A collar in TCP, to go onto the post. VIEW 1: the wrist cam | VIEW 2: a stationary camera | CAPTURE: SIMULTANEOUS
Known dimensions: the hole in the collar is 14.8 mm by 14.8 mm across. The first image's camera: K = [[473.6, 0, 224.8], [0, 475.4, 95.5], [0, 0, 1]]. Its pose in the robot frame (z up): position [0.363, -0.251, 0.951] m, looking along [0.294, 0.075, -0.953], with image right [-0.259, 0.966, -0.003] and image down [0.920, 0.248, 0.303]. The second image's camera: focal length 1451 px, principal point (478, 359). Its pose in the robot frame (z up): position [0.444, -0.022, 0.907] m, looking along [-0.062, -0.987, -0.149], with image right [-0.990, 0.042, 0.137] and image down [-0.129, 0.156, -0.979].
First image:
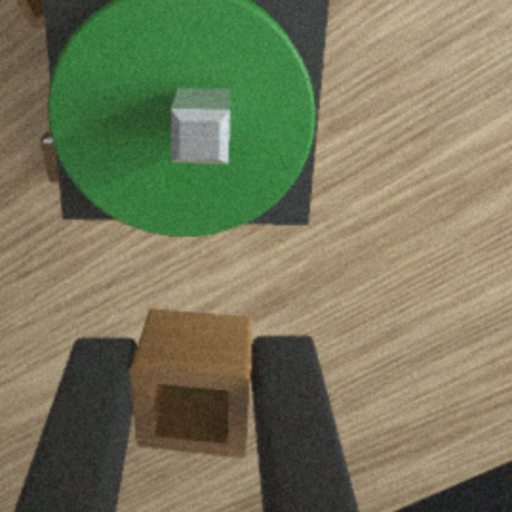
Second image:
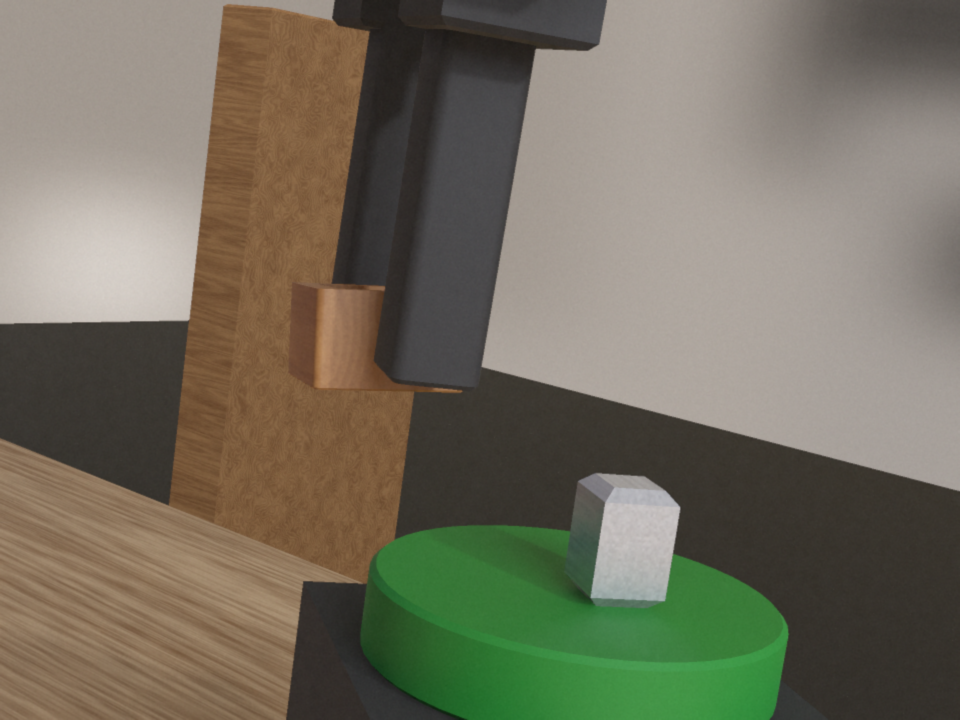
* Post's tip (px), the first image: (199, 140)
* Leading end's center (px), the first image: (200, 350)
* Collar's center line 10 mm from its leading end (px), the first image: (193, 393)
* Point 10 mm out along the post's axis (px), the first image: (196, 160)
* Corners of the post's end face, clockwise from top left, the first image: (179, 120), (220, 121), (219, 159), (179, 158)
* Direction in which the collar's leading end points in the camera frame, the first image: [0.10, -0.36, 0.93]
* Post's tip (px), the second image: (630, 482)
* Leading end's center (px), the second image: (373, 383)
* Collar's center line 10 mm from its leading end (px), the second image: (376, 316)
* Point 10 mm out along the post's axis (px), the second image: (639, 421)
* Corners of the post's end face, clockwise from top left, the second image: (595, 473), (644, 476), (665, 490), (614, 487)
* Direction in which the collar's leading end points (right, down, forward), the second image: [-0.05, 1.00, 0.08]
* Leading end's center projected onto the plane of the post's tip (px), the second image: (362, 465)
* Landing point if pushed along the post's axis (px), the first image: (203, 308)

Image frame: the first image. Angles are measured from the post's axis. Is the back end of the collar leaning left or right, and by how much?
Left, 5°

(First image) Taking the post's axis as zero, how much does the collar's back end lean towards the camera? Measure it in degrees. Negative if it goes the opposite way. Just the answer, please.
-4

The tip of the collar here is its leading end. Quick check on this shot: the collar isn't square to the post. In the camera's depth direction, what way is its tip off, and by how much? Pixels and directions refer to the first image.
Toward the camera, 4°

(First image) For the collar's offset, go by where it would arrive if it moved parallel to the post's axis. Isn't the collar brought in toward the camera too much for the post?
No

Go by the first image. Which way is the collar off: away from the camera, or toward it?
away
